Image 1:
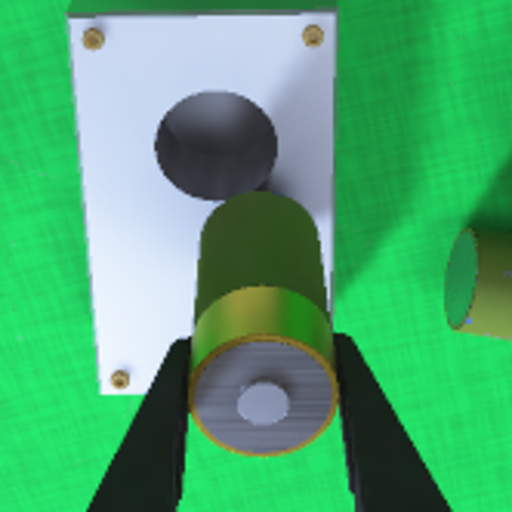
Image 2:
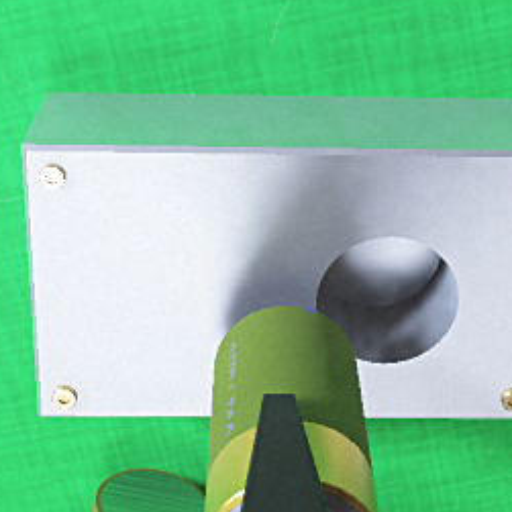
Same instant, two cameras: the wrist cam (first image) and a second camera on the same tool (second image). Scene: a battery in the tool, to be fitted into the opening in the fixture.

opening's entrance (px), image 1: [216, 147]
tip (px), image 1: [259, 243]
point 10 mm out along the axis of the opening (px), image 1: [215, 168]
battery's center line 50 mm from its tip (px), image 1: [263, 398]
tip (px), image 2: [285, 367]
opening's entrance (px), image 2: [387, 301]
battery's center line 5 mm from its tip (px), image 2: [285, 382]
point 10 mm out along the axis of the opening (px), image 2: [393, 328]
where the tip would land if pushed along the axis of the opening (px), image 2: [284, 343]
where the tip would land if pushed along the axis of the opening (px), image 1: [259, 223]

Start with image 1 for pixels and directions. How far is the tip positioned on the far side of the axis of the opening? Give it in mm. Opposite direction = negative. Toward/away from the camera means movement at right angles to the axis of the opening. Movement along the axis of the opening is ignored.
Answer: +18.8

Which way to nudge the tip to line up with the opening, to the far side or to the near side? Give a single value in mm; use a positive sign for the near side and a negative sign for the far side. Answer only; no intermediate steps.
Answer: +18.8

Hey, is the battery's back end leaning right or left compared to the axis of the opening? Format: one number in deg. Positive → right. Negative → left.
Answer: 0.0
